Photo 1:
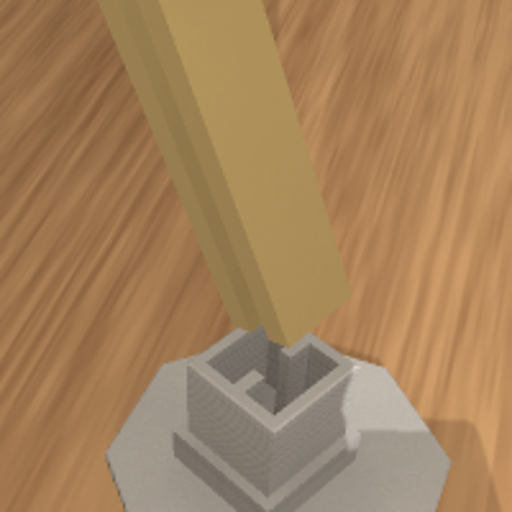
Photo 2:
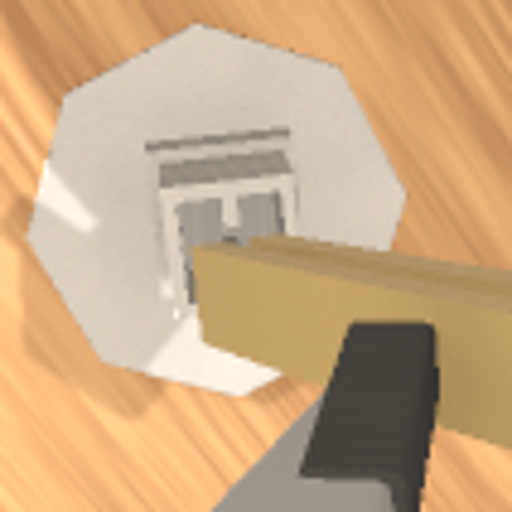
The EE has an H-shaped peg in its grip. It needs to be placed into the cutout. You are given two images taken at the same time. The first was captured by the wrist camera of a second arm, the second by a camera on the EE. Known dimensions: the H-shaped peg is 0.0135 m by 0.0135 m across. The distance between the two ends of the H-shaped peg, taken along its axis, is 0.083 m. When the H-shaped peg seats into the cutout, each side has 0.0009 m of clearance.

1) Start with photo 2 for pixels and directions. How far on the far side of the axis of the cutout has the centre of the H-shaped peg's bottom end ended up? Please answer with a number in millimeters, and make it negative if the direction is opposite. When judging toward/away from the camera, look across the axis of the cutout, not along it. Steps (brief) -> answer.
Photo 2: leading end at (240, 287), cutout at (234, 247)
Photo 1: leading end at (291, 311), cutout at (272, 363)
Let g be the gap along the axis, d the offset away from photo 2's camera, and s the offset to the right in photo 2
s ≈ -0.5 mm
In photo 2 it looks 5.6 mm out along the axis: 0.27 g + 0.96 d = 5.6
In photo 1 it looks 8.3 mm out along the axis: 0.67 g + 0.62 d + 0.41 s = 8.3
Solving: g = 9.9 mm, d = 3.1 mm
Answer: 3.1
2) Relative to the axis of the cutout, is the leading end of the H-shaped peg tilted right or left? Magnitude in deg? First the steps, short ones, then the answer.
Leading end at (240, 287)
50 mm back along its center line: (438, 337)
If it were straight, that would be at (274, 425)
The difference has a component of 182.6 px right
At about 9.37 px/mm, that's 182.6 / 9.37 = 19.5 mm
Its rear end leans asin(19.5 / 50) = 23° that way, so its leading end points left
Answer: left, 23°
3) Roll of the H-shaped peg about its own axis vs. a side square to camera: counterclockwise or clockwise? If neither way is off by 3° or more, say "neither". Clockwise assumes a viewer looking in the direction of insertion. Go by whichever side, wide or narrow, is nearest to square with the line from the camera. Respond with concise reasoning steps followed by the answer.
Across its leading end, its midline runs from (235, 239) to (245, 334)
Square to the camera, that would run from (251, 241) to (228, 334)
So it's rolled about 22° counterclockwise
Answer: counterclockwise
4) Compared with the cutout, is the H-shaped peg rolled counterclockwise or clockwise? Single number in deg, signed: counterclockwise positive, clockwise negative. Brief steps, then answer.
Across its leading end, its midline runs from (235, 239) to (245, 334)
Matched to the cutout, that would run from (233, 240) to (247, 334)
So it's rolled about 3° clockwise
Answer: -3
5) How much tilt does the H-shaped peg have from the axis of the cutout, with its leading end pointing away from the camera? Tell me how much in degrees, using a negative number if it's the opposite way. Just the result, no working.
5
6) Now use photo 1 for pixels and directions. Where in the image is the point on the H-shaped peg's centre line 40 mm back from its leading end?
(201, 63)
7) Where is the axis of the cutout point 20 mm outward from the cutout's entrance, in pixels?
(280, 270)
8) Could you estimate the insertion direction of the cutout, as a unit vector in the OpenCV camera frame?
[0.04, 0.63, 0.78]
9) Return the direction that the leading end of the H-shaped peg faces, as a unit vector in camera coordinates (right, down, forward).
[0.37, 0.73, 0.58]
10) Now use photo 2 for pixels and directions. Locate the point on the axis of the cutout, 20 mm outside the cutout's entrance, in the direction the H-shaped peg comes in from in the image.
(244, 287)
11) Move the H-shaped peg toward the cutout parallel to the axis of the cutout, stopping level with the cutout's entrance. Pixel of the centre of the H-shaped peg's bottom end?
(235, 268)
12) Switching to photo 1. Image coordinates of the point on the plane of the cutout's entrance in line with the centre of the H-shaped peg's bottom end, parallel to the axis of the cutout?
(286, 354)
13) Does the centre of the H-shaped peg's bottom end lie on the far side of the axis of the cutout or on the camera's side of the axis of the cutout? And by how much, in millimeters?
far side, 2.3 mm
